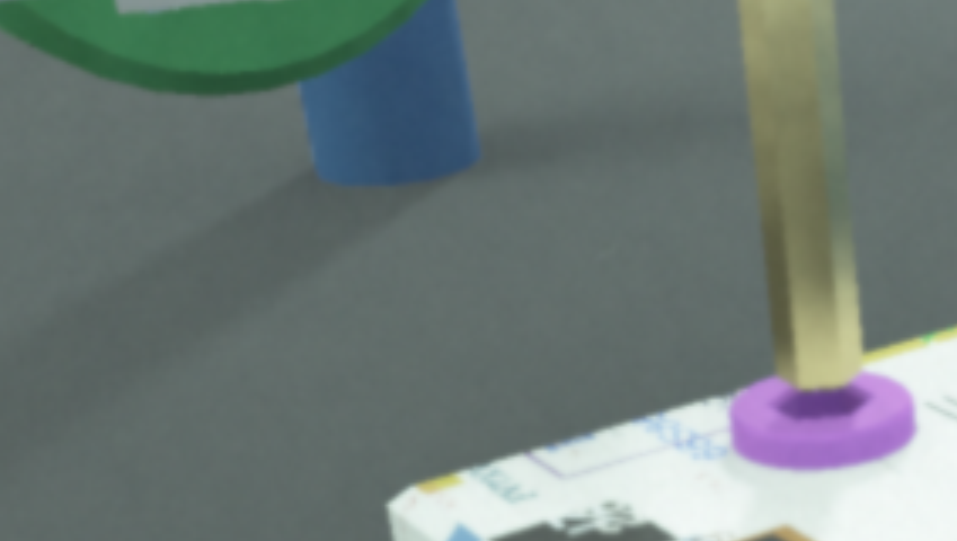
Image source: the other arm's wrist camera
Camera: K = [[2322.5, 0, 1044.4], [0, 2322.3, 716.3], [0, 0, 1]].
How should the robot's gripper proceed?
It's lined up and straight, so slide it straight in.
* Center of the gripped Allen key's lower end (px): (820, 378)
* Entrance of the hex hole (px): (821, 400)
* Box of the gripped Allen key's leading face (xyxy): [785, 366, 855, 391]
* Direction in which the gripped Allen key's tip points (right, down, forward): [0.04, 0.87, 0.49]
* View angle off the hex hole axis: 69 degrees
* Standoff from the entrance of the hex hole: 1.9 mm
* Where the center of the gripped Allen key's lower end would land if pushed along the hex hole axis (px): (822, 401)
